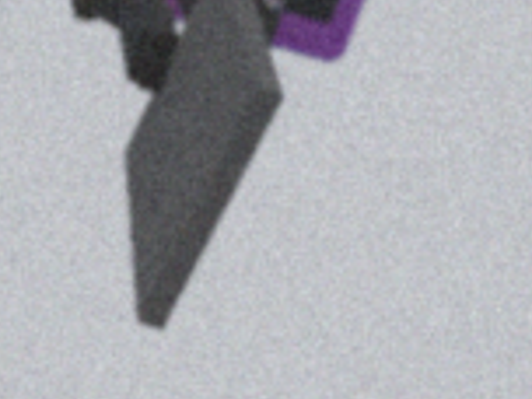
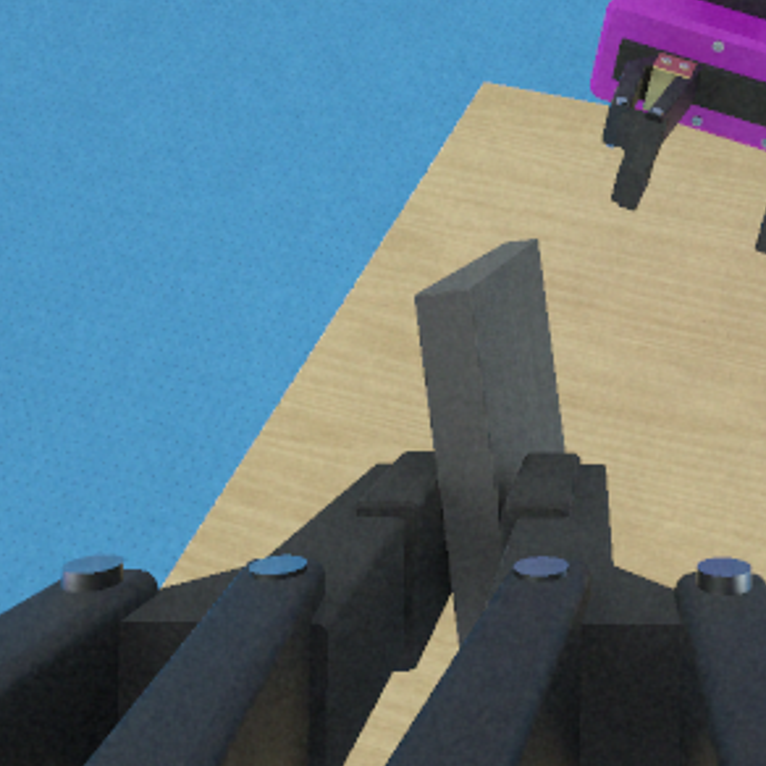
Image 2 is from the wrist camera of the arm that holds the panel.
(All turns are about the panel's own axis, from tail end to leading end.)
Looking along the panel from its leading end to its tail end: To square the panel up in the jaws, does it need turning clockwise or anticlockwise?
anticlockwise

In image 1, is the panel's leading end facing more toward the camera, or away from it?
toward

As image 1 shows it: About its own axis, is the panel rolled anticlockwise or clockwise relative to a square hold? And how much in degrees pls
clockwise, 8°
